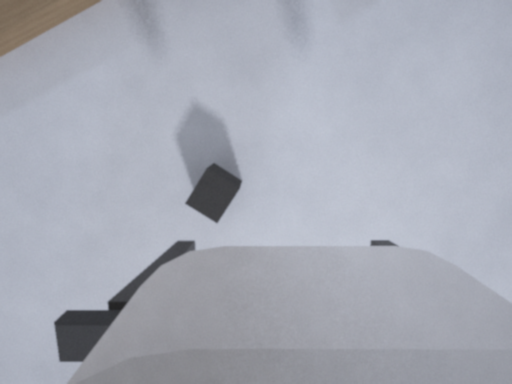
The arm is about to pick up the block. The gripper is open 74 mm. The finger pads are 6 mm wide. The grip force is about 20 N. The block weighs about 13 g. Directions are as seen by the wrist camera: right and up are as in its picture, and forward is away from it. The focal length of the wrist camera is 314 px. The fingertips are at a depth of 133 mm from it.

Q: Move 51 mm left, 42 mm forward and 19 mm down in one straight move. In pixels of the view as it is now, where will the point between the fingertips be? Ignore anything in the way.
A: [184, 267]

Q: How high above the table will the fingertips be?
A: 35 mm

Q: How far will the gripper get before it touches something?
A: All the way

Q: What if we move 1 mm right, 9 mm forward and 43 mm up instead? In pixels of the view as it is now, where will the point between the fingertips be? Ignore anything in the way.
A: [283, 146]
